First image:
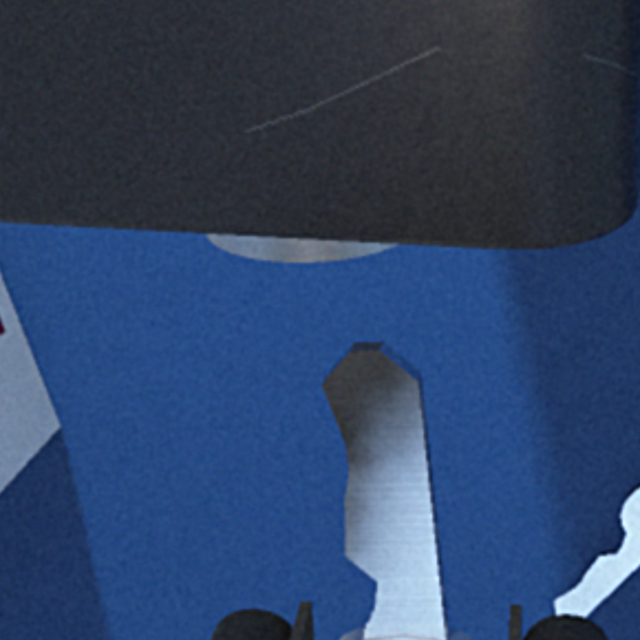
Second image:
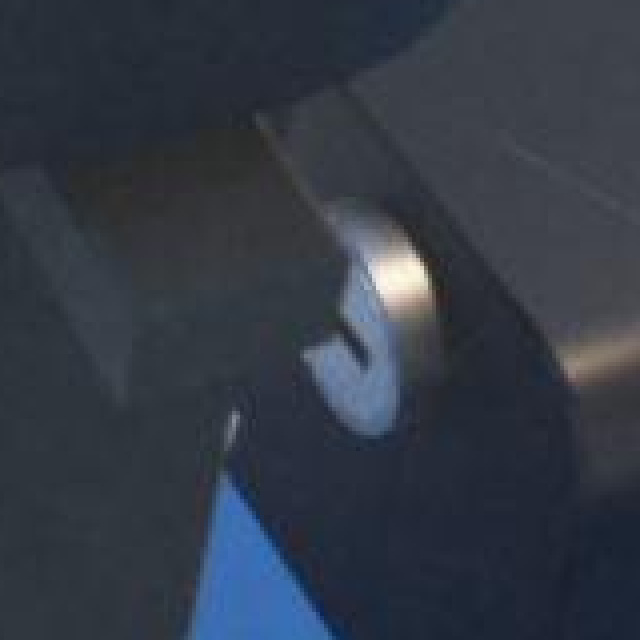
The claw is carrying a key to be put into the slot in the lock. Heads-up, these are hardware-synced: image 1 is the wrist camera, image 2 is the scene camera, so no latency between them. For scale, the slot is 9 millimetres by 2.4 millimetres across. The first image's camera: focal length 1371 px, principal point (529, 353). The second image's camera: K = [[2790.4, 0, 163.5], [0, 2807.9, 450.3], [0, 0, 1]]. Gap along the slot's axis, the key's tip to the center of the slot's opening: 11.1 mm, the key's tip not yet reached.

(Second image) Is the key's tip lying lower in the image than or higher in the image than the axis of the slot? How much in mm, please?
Lower, 3.5 mm

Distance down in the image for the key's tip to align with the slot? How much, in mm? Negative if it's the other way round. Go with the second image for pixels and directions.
-3.5

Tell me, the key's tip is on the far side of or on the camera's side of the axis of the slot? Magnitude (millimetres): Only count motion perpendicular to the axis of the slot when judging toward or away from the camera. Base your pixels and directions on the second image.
Camera's side, 1.7 mm
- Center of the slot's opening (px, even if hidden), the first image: (313, 223)
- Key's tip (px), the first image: (366, 346)
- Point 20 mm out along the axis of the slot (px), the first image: (326, 439)
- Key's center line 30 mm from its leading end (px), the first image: (402, 636)
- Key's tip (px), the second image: (228, 411)
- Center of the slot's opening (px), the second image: (340, 323)
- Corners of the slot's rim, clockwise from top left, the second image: (312, 271), (371, 353), (368, 376), (309, 295)
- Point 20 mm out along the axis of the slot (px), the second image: (94, 404)
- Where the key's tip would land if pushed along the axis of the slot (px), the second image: (363, 365)
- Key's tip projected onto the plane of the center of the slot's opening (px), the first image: (361, 222)

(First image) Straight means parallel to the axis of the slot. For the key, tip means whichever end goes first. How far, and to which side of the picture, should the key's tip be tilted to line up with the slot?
3.9° to the right

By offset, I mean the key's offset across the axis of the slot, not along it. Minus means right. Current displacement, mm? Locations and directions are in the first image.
-3.8 mm

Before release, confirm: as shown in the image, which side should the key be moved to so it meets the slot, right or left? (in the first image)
Left
